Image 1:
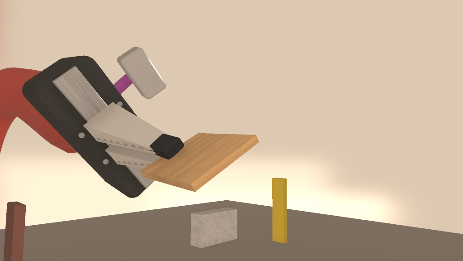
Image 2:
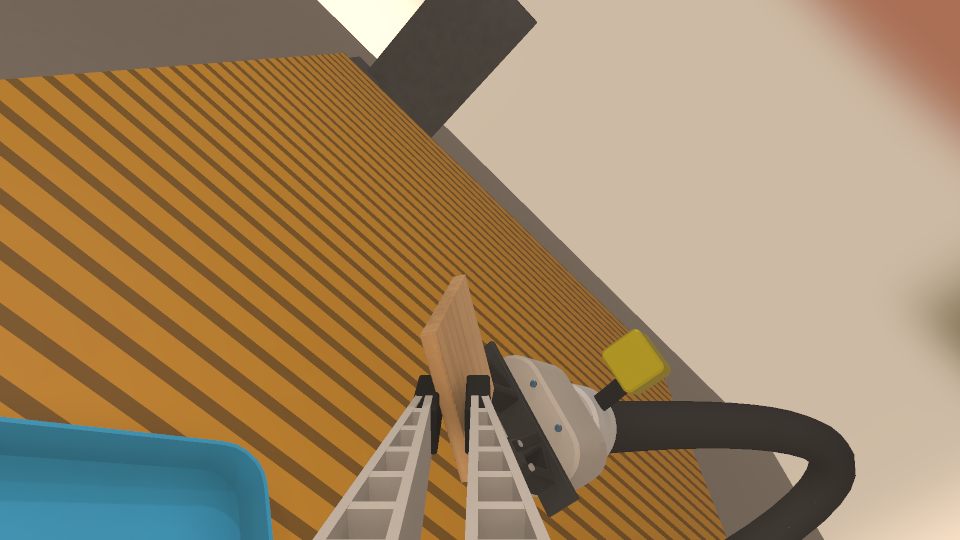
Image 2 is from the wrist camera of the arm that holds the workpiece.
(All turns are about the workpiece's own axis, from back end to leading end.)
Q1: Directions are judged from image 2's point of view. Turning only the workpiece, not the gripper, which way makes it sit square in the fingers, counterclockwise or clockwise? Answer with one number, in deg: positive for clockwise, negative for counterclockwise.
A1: 13

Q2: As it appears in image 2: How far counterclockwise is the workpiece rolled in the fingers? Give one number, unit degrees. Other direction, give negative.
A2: 13

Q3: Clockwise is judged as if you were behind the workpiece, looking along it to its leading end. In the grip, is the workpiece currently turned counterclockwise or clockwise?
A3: counterclockwise

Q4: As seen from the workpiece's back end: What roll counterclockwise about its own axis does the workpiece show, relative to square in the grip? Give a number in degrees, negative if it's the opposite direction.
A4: 13

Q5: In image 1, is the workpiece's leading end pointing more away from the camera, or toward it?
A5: toward
